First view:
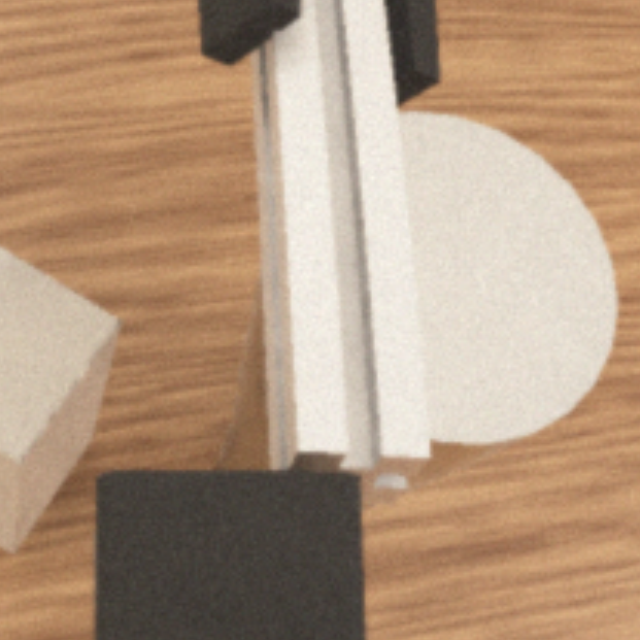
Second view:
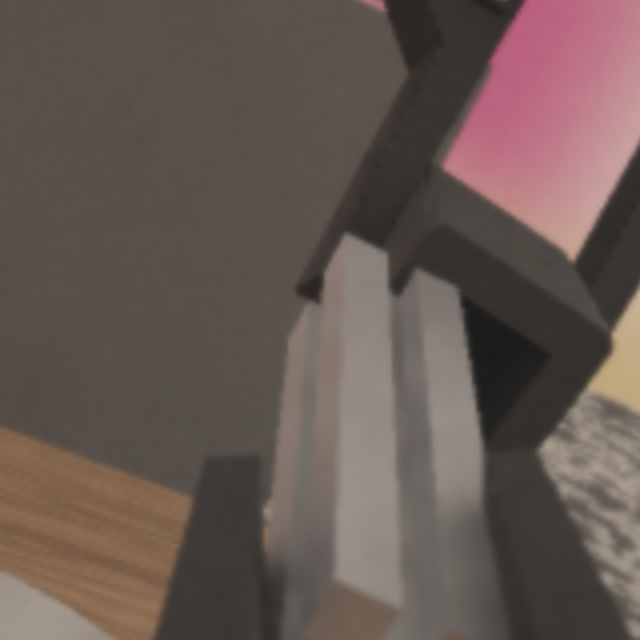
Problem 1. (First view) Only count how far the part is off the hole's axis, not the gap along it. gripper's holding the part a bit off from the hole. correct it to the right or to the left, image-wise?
to the left
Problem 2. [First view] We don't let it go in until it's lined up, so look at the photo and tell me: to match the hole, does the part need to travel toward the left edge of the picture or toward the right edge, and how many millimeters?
Toward the left edge, 14.3 mm
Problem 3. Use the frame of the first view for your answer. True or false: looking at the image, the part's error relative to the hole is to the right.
True
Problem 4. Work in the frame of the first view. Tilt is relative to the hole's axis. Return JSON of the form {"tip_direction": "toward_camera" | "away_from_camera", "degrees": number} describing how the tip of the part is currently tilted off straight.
{"tip_direction": "toward_camera", "degrees": 3}
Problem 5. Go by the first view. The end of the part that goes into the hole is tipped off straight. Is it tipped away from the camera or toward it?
toward
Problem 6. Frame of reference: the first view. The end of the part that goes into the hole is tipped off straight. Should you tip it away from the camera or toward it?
away
